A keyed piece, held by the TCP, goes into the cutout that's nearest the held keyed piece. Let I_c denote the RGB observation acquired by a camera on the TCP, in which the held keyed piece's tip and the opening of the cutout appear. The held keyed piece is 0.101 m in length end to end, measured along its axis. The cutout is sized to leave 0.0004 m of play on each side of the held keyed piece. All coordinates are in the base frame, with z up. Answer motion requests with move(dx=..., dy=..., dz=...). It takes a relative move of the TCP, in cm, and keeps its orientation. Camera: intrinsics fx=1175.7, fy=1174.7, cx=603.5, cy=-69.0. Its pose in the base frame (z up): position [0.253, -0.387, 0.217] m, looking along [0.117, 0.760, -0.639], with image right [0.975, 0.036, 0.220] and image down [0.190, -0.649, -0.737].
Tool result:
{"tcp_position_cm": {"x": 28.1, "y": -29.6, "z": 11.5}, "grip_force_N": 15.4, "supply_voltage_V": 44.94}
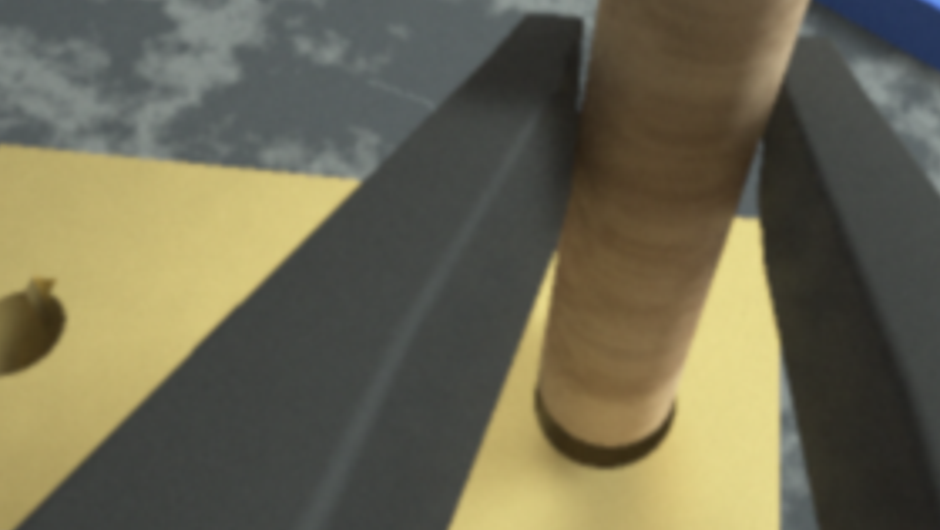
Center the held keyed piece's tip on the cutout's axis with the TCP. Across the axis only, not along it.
move(dx=0.0, dy=-0.2, dz=0.0)
